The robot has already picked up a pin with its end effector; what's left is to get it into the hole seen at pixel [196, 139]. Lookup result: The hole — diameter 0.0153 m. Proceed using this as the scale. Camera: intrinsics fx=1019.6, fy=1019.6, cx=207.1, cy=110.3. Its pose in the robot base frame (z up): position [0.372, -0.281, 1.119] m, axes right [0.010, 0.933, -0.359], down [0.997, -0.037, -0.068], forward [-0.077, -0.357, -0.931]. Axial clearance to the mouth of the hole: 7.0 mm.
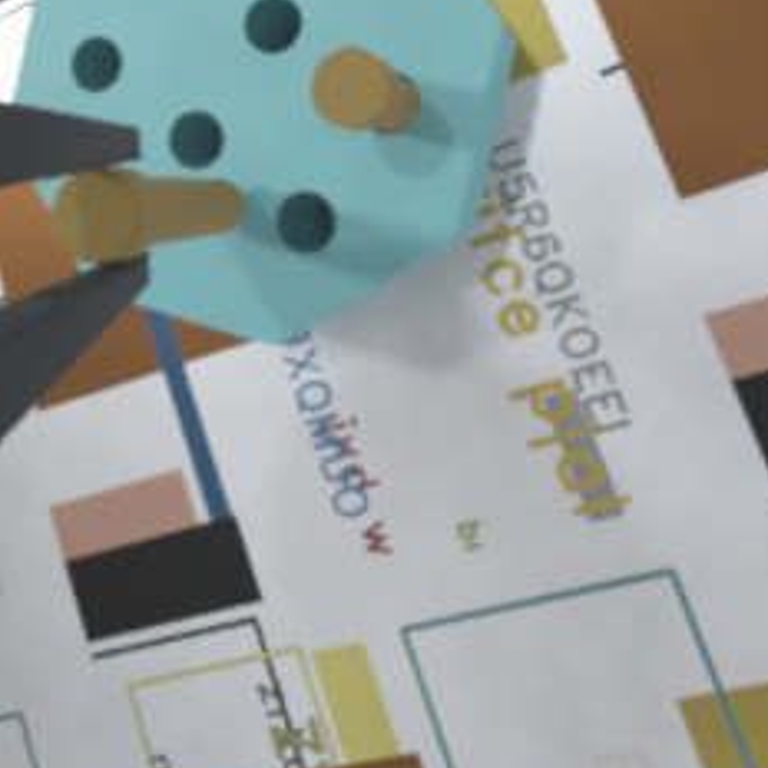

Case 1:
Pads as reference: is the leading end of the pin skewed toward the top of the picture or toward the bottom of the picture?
Down
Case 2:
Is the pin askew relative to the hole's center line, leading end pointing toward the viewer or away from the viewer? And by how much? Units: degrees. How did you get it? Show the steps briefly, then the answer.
If it were straight, the pin would be seen about 20° from end-on
It's seen about 16° from end-on
Its rear end leans 20 - 16 = 4° toward the viewer, so its leading end points away from the viewer
Answer: 4° away
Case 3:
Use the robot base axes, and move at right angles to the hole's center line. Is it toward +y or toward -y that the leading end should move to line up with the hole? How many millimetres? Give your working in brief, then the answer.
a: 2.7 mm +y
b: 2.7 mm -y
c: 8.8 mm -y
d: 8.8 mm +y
Move toward the bottom of the picture ≈ -16.4 mm, along [1.00, -0.05, 0.00]
Move away from the viewer ≈ 9.6 mm, along [-0.05, -1.00, 0.00]
y: -16.4 × -0.05 + 9.6 × -1.0 = -8.8 mm
Answer: c
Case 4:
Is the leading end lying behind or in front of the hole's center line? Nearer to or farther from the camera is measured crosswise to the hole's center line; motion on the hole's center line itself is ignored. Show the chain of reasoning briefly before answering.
Leading end at [219, 206], hole at [196, 139]
Gap along the axis ≈ 7.0 mm
Pushed straight in, it lands at [229, 205]
Its miss has a component of 35.4 px toward the viewer
Scale that way ≈ 3.69 px/mm
Offset = 35.4 / 3.69 = 9.6 mm
Answer: In front
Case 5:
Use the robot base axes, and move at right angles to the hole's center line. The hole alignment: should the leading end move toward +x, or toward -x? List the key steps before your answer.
Move toward the bottom of the picture ≈ -16.4 mm, along [1.00, -0.05, 0.00]
Move away from the viewer ≈ 9.6 mm, along [-0.05, -1.00, 0.00]
x: -16.4 × 1.0 + 9.6 × -0.05 = -16.9 mm
Answer: -x
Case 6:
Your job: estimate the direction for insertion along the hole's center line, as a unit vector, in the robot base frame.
[0.00, 0.00, -1.00]
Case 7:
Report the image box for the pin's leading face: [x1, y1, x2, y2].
[201, 186, 238, 225]
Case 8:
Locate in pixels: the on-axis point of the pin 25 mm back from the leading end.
[189, 208]
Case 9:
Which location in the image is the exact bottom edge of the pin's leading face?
[219, 225]
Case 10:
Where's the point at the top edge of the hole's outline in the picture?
[197, 110]
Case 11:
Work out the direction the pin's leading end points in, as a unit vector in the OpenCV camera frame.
[0.28, 0.07, 0.96]
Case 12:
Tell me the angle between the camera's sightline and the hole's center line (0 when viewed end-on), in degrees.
22
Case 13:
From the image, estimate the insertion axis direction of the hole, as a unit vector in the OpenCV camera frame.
[0.36, 0.07, 0.93]
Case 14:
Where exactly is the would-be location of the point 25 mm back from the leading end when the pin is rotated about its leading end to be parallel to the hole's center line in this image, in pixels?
[180, 208]
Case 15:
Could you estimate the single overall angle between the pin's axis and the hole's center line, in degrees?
5
